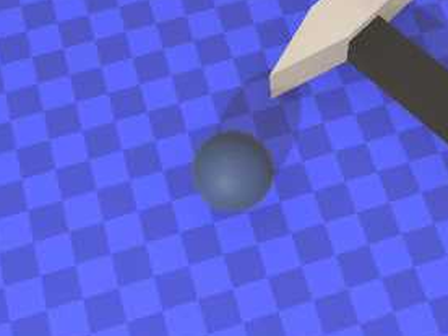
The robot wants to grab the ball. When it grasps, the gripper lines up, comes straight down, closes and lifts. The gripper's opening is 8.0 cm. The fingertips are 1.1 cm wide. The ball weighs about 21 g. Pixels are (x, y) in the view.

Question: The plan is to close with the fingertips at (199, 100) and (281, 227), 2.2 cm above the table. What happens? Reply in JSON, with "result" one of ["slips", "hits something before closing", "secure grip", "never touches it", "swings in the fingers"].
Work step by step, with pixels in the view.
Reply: Way in: clear.
The fingers overlap it by 1.9 cm from their tips.
Width at the pads: 3.9 cm
Once gripped, the pads press on it about 10° from head-on.
Weight: about 21 g
Center of mass: (233, 170), 0.5 cm horizontally from the middle of where it's gripped
The pads can hold that.
Answer: {"result": "secure grip"}
